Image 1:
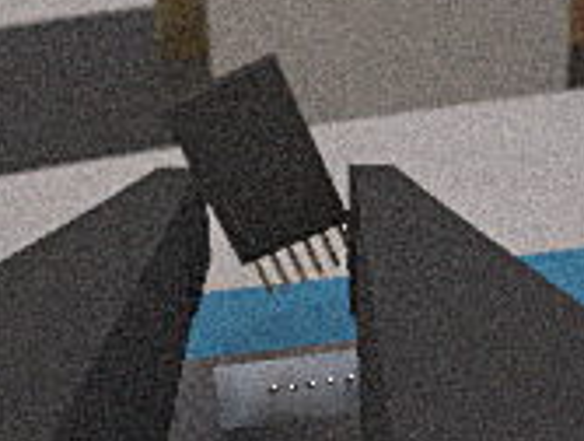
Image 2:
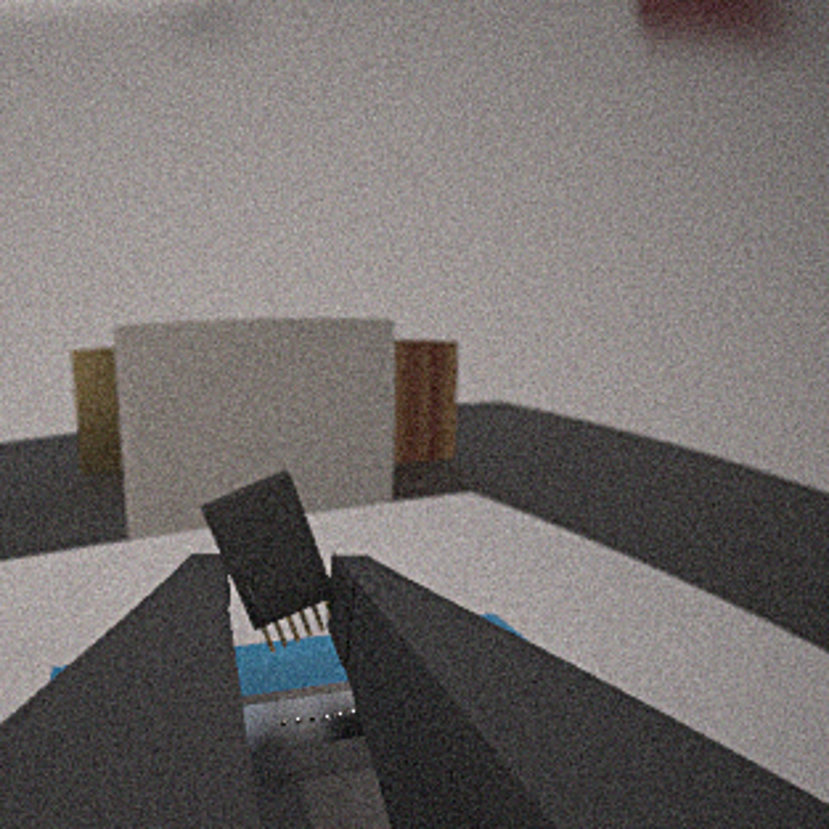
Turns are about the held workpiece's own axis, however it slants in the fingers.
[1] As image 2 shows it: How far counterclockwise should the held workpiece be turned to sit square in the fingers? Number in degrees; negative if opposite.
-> -6

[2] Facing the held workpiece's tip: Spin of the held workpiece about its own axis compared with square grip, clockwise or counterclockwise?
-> clockwise
